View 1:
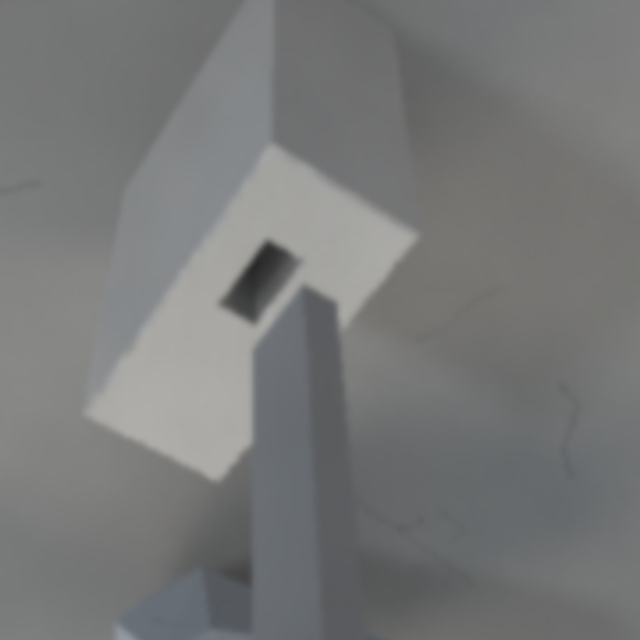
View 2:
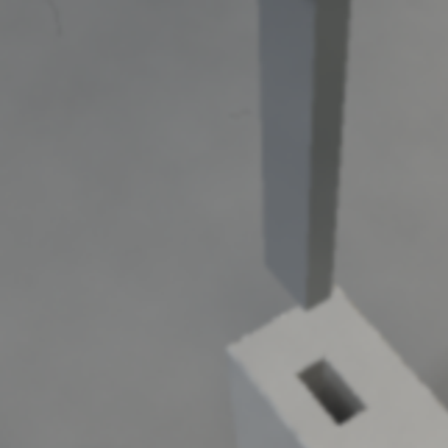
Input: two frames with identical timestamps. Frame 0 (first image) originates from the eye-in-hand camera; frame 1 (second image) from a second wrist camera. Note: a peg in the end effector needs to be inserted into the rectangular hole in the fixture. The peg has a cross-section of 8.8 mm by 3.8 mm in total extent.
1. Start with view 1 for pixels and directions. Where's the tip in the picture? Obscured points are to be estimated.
x=293, y=323
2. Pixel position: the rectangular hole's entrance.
x=260, y=284
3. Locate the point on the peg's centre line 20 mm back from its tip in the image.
x=299, y=458
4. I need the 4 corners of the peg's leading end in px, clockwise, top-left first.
x=304, y=286, x=329, y=300, x=283, y=358, x=259, y=345
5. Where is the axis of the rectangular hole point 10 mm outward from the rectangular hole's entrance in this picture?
x=259, y=336
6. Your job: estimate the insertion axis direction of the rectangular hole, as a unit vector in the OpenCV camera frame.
[0.00, -0.67, 0.74]
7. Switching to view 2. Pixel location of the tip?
x=297, y=283
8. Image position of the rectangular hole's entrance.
x=331, y=390
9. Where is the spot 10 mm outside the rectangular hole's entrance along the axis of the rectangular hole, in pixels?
x=332, y=350
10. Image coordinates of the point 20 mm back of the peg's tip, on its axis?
x=299, y=170
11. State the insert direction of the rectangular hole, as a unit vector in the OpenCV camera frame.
[-0.01, 0.52, 0.86]
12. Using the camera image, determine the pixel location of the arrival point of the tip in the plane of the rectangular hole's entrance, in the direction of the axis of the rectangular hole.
x=298, y=355
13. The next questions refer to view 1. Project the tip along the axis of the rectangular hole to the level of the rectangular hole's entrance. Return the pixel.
x=293, y=233
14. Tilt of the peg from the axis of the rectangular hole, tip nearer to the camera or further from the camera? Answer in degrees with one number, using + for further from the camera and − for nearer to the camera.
-1
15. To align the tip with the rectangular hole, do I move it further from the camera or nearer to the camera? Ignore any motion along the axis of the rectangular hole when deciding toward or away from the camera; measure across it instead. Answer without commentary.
further
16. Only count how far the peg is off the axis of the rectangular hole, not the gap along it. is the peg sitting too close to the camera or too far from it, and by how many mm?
too close to the camera, 6 mm
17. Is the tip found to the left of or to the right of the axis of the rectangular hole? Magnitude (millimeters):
3 mm right
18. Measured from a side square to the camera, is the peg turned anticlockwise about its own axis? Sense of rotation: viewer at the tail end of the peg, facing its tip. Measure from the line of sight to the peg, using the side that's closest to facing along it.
no
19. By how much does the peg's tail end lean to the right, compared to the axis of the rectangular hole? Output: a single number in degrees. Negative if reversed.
1
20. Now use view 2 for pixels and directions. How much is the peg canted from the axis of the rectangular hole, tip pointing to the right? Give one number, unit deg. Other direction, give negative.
-1
